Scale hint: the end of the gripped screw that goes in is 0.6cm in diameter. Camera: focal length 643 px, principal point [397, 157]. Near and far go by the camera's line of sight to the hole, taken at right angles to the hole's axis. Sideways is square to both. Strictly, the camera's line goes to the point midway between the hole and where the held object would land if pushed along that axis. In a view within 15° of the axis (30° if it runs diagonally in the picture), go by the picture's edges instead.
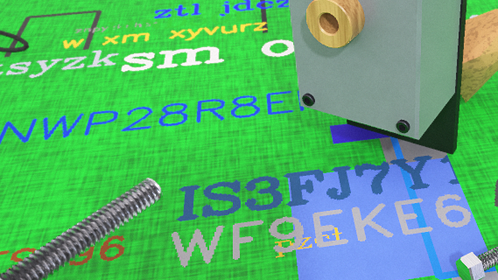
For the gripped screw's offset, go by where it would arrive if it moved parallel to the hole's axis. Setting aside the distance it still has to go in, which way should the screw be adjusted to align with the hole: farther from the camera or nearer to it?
Farther

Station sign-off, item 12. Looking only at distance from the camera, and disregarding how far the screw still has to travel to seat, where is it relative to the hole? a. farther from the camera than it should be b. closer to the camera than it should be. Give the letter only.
b

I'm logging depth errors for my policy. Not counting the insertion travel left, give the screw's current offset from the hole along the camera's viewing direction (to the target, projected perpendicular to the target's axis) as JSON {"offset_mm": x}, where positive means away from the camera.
{"offset_mm": -4}

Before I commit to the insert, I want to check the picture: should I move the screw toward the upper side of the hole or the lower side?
Move it toward the upper side in the picture.

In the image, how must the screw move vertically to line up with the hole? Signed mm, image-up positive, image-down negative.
+4 mm

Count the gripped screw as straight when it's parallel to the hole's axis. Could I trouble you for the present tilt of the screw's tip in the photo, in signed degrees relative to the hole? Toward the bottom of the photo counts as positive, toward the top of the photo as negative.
+6°
